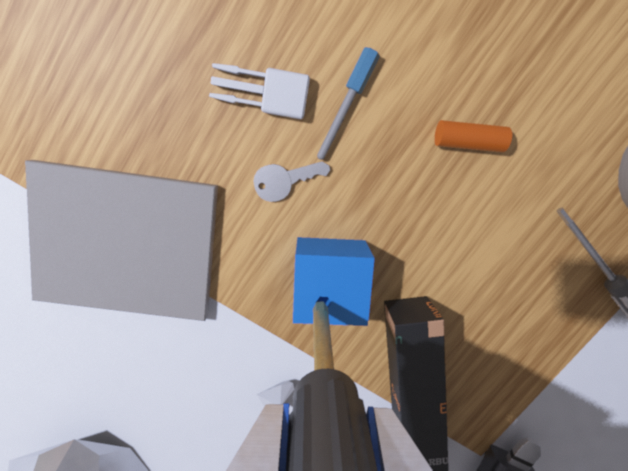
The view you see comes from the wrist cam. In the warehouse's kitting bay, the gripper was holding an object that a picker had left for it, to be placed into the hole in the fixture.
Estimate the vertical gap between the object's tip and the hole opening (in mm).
6.8
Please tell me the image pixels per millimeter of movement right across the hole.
1.9
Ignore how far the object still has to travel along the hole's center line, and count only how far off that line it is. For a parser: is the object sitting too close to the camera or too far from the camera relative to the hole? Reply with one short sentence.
It is too close to the camera.
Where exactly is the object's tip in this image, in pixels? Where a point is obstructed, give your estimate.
[320, 307]
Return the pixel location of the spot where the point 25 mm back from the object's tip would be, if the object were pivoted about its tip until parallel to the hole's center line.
[321, 332]
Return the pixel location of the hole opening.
[323, 303]
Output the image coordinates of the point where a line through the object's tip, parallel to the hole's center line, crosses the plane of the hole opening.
[320, 301]
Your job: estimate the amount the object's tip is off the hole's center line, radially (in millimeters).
1.9
